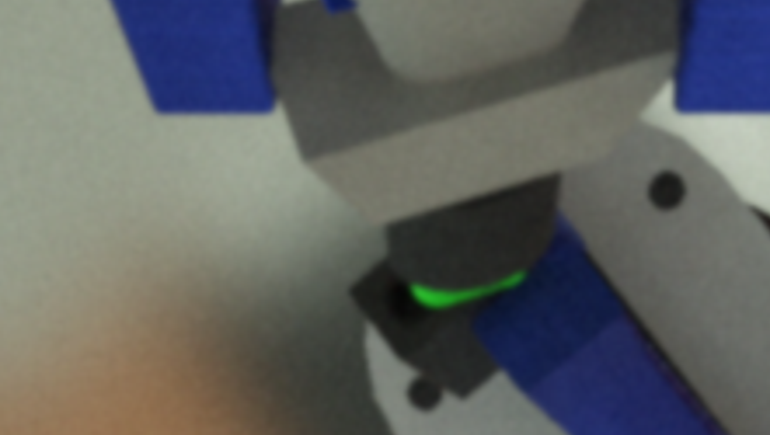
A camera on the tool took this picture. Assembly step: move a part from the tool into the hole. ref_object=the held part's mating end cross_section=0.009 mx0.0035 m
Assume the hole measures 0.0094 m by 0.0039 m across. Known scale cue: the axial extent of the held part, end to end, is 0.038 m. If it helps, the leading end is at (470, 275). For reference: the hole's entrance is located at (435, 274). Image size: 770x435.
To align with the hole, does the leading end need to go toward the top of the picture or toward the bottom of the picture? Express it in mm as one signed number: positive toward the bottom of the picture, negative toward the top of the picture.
-3

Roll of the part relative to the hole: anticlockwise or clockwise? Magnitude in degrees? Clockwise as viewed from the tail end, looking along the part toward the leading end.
Clockwise, 17°

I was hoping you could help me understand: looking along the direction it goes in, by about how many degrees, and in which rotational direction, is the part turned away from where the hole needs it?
17° clockwise

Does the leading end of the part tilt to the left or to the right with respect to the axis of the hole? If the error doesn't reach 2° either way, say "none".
Left

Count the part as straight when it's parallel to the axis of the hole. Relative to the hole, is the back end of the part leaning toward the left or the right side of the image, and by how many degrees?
Toward the right side, 12 degrees

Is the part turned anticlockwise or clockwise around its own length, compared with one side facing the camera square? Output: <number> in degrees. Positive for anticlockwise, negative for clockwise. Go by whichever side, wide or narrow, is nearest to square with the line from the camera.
20

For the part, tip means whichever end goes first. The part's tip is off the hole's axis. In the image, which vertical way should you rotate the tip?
Up
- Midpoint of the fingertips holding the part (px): (475, 39)
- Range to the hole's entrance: 14.5 cm
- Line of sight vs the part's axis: 32°
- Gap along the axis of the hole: 12 mm
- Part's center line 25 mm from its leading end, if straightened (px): (385, 190)
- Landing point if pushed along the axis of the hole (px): (500, 306)
